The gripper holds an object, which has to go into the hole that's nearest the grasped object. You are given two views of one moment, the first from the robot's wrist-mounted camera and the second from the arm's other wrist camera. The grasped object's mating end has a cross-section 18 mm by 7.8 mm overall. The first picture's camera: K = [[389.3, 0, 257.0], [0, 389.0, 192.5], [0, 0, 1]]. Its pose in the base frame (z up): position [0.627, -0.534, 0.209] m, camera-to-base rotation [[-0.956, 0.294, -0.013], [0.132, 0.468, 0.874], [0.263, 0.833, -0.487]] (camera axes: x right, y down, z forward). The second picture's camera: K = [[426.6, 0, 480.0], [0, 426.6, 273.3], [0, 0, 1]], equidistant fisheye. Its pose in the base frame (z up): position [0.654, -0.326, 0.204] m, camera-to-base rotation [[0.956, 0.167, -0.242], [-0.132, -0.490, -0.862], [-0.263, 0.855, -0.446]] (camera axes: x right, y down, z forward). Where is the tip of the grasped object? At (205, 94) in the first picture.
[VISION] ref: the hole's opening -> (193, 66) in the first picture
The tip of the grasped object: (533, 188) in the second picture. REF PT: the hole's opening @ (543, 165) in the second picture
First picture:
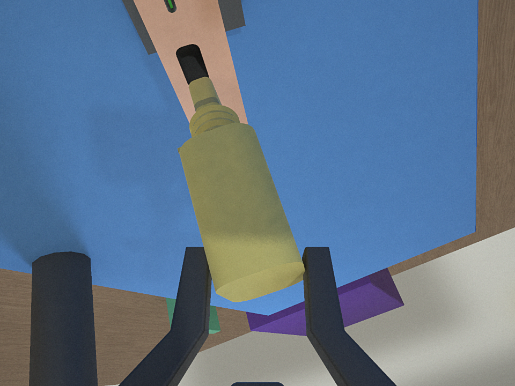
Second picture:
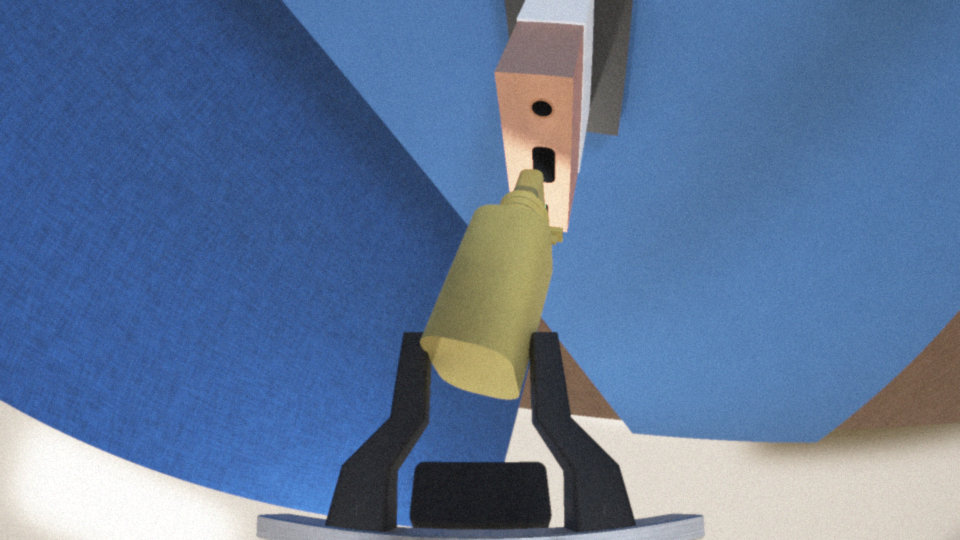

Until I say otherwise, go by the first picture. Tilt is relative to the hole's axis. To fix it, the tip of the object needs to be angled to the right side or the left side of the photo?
It needs to be angled to the right side.

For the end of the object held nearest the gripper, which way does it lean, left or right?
right

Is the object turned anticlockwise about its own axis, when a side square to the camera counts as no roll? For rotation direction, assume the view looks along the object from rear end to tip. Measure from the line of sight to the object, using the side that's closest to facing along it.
yes

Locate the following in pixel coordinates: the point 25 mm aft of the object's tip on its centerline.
(224, 155)

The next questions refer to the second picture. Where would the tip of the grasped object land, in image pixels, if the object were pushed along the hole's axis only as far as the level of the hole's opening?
(540, 161)

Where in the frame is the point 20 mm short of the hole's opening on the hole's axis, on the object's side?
(533, 208)

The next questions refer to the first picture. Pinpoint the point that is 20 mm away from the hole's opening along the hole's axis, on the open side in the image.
(204, 107)

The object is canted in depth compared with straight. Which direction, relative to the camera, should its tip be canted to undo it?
Away from the camera

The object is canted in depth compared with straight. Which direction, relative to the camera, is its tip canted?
Toward the camera

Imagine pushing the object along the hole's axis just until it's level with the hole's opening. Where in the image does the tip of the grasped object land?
(198, 69)

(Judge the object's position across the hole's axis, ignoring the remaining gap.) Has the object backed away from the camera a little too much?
Yes

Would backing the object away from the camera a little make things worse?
Yes

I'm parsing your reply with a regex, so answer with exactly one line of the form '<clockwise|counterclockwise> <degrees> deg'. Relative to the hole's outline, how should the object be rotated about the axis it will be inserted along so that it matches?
clockwise 3 deg

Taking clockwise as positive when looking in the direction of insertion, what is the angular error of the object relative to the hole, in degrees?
-3°

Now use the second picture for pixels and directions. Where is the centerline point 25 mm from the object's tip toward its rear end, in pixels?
(515, 244)

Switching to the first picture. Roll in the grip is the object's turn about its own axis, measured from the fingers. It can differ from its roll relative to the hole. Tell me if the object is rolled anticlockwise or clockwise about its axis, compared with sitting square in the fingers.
anticlockwise
